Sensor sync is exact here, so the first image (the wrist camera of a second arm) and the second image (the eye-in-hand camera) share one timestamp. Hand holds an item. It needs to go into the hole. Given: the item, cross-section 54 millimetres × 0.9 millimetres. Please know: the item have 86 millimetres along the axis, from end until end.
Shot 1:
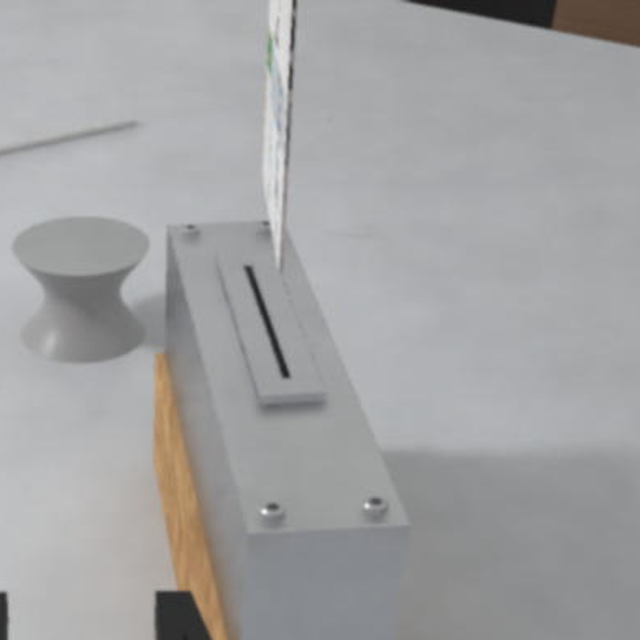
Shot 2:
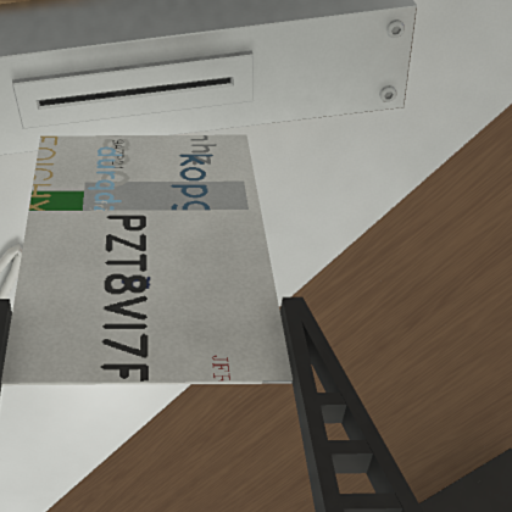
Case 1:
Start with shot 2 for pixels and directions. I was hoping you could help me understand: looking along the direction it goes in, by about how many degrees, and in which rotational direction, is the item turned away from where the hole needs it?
6° clockwise
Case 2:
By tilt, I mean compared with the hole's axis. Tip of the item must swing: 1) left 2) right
1
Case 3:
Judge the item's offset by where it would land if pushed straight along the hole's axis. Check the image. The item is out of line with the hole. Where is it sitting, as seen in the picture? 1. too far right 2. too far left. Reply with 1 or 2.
1
